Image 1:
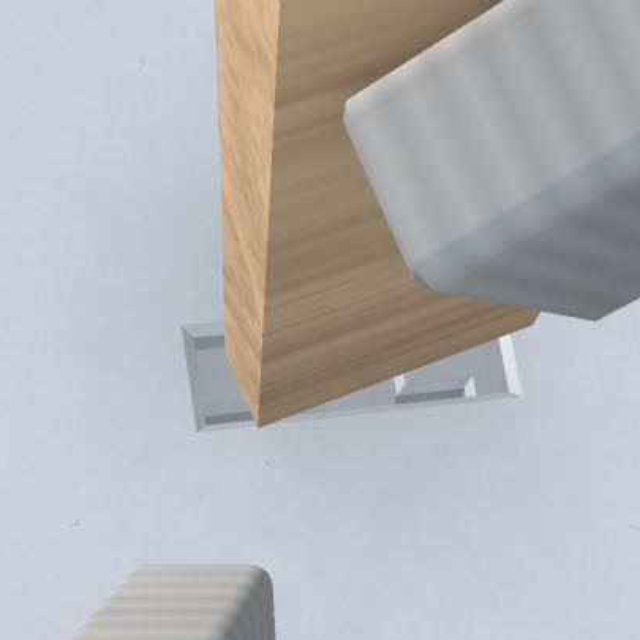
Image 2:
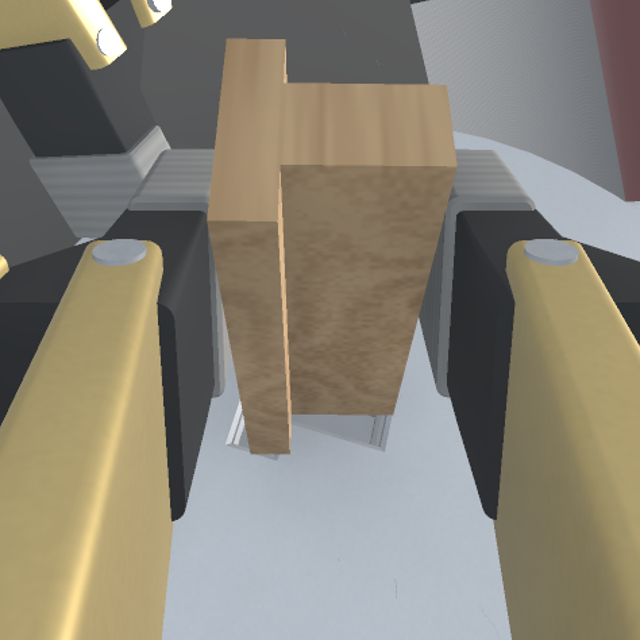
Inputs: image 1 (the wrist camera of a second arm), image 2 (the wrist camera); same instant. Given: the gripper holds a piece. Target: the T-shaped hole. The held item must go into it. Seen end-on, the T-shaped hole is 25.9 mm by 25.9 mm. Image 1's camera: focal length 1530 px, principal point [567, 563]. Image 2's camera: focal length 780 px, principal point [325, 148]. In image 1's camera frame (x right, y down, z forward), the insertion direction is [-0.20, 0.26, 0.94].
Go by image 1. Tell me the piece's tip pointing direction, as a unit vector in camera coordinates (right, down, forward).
[-0.21, 0.17, 0.96]
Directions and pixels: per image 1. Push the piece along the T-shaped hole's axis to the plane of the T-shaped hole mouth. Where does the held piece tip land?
[336, 265]
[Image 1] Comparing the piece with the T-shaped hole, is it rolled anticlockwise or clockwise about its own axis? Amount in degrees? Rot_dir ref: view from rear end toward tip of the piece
15° anticlockwise
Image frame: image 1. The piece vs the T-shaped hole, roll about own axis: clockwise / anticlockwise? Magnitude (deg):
15° anticlockwise
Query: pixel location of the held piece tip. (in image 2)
[323, 383]
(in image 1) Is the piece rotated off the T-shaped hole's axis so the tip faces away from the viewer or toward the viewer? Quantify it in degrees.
6° away
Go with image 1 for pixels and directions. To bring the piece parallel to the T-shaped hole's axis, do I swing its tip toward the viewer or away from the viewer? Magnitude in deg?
6° toward
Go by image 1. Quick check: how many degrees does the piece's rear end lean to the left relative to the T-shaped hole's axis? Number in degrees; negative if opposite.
-1
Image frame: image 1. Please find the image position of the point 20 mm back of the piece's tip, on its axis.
[358, 136]
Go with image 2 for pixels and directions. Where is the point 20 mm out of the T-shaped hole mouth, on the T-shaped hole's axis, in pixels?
[333, 352]
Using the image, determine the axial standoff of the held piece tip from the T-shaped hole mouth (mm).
4.5
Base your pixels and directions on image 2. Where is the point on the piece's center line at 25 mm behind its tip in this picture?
[325, 323]
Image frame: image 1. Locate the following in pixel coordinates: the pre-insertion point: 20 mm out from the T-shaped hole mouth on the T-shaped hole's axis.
[353, 143]
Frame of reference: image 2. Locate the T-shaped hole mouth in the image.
[320, 392]
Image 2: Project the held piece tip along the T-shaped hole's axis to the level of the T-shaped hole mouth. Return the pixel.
[320, 392]
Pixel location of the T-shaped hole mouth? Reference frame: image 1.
[338, 264]
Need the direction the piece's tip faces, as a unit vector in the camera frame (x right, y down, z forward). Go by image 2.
[-0.02, 0.61, 0.79]
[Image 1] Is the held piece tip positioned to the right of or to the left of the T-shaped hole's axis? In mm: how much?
0.1 mm left
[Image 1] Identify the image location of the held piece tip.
[339, 241]
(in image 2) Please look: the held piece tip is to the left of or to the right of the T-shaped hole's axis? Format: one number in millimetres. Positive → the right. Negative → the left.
-0.1
